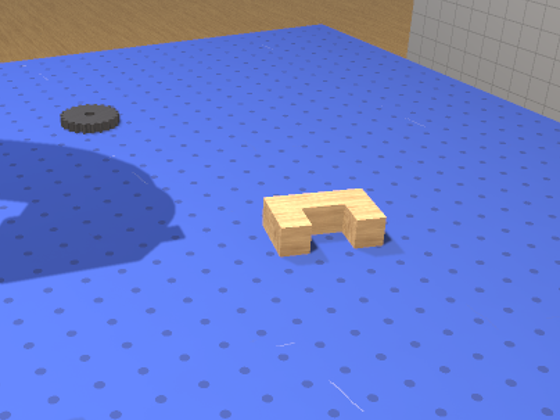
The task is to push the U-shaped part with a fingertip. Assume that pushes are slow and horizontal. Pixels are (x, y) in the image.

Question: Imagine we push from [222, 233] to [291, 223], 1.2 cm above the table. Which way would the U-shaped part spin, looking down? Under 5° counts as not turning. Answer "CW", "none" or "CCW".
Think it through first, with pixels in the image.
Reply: In the image, it goes mostly right.
The center of mass is at [321, 219].
The push's line passes through the center of mass.
Pushing right, through the center of mass, slides it with almost no turn.
Answer: none
